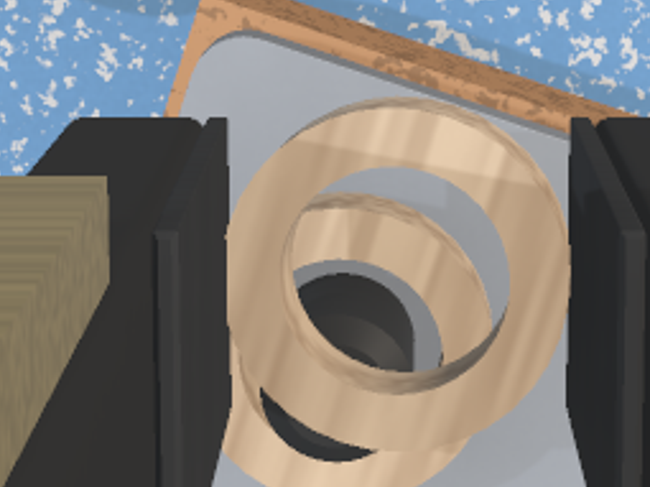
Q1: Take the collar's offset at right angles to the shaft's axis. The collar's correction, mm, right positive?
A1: -4 mm

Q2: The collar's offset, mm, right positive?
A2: 4 mm

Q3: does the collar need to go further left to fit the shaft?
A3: yes

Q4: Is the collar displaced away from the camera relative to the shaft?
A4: No

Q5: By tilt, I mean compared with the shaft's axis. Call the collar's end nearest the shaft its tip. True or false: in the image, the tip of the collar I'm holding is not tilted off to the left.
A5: True
